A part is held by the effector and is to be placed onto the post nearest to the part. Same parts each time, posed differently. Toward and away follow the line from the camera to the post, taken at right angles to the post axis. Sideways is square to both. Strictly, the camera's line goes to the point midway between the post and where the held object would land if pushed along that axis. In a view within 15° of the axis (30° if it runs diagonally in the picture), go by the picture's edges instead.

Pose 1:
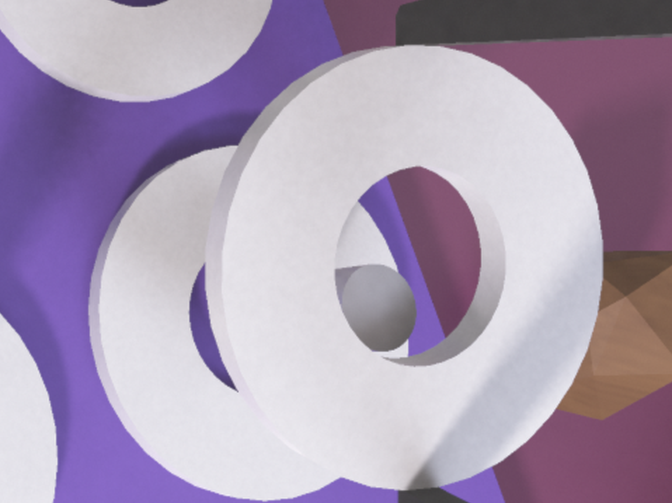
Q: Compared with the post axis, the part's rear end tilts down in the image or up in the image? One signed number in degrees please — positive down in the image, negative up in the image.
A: 13
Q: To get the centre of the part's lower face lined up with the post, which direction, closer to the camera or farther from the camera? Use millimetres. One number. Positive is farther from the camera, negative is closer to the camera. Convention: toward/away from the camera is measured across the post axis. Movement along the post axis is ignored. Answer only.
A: 1.6
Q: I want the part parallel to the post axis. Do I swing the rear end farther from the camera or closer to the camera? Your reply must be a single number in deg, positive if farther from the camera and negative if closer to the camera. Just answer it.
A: 2
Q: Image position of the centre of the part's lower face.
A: (399, 260)
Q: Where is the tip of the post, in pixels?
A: (379, 307)
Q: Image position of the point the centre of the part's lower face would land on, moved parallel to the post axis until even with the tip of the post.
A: (360, 265)

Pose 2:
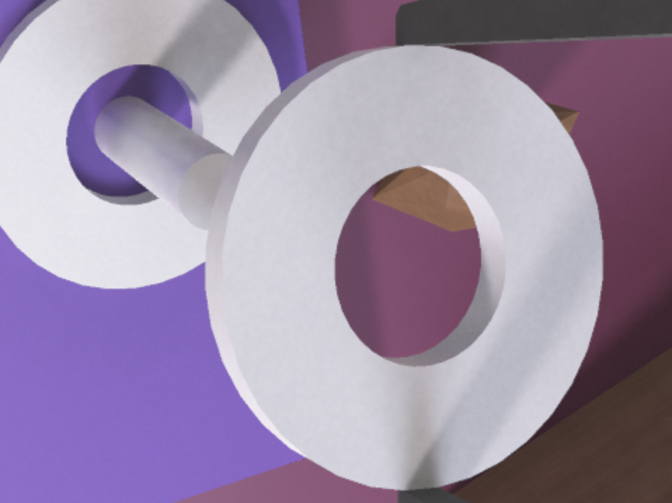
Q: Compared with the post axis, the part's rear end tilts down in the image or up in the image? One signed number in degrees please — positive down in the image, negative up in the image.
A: -11
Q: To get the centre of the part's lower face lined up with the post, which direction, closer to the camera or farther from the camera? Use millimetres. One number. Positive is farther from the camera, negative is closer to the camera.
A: -11.8
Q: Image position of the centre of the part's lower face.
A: (399, 260)
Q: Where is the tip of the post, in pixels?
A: (215, 192)
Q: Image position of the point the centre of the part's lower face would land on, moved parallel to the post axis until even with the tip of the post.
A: (304, 201)

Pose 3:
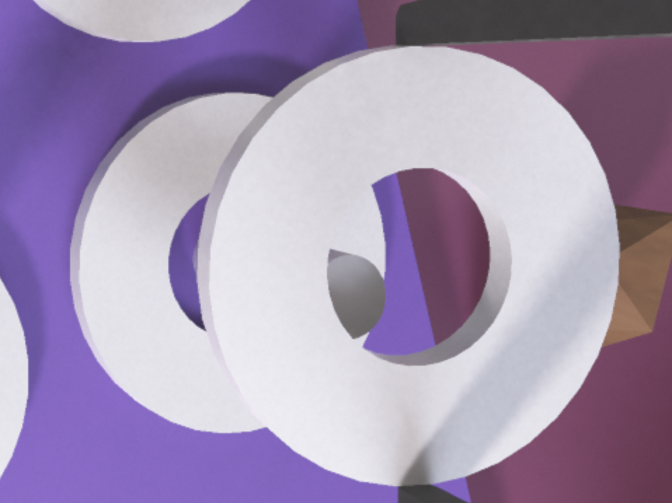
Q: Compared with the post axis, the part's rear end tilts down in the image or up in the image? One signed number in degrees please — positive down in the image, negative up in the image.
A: 5
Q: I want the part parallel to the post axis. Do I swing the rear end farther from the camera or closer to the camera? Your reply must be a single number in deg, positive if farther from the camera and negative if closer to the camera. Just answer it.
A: 6
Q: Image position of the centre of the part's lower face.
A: (401, 259)
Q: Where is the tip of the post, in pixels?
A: (349, 297)
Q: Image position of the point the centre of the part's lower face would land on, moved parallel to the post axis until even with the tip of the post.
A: (353, 247)

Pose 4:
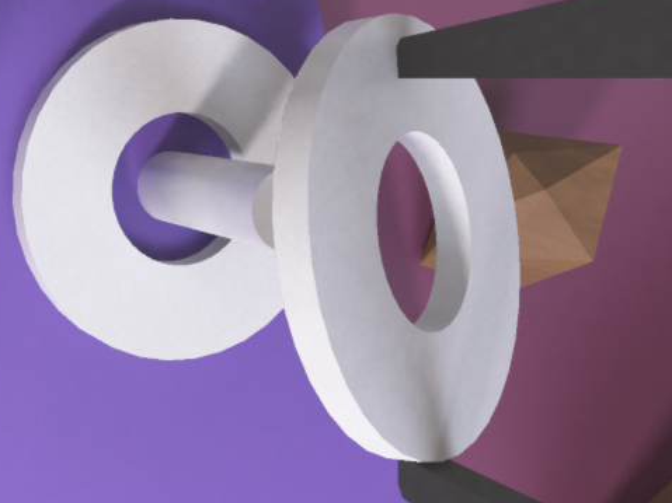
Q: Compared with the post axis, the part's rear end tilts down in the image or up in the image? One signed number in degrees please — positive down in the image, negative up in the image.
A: -12
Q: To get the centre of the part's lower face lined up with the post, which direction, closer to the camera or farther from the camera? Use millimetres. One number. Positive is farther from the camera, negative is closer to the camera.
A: -6.3
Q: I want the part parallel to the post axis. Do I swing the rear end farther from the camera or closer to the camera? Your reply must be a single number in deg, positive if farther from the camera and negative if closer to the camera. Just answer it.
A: -25
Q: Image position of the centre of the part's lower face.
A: (391, 231)
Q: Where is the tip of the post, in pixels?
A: (289, 209)
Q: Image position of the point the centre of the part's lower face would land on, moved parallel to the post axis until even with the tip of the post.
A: (333, 220)

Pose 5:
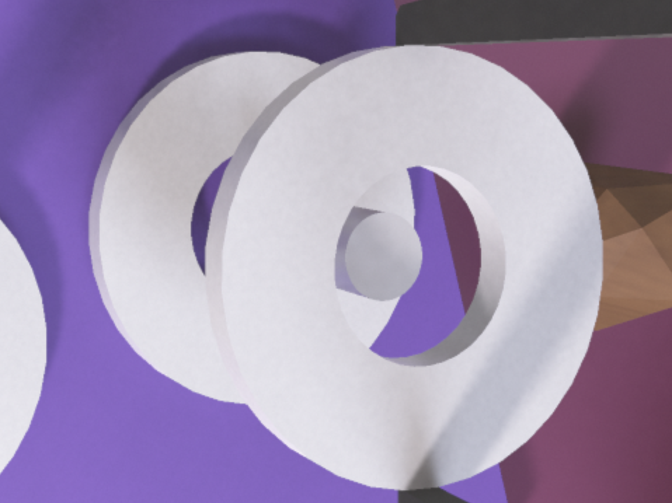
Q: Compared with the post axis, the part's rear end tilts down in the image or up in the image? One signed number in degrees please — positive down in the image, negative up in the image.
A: 0
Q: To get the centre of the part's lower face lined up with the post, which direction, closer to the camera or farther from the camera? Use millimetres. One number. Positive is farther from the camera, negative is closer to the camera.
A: 0.0
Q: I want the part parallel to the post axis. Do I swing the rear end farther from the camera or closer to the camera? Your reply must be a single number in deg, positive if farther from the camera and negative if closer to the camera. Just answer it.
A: 0
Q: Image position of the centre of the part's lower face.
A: (399, 260)
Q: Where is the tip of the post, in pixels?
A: (384, 256)
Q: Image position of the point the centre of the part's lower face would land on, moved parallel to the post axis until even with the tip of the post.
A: (384, 256)

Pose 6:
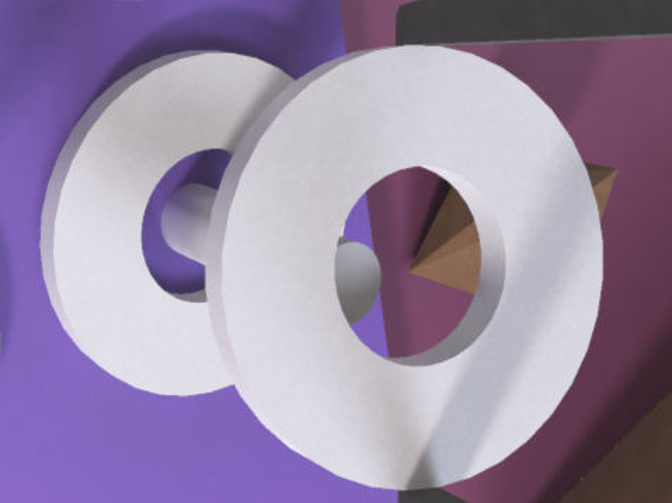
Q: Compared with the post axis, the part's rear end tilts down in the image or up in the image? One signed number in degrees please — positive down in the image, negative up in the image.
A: -4
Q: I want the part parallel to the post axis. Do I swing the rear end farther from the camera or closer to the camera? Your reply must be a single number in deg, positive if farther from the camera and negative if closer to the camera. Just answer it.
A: 11
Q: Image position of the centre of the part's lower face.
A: (399, 260)
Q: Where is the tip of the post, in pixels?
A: (347, 284)
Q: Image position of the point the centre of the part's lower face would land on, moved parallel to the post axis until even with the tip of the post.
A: (361, 246)
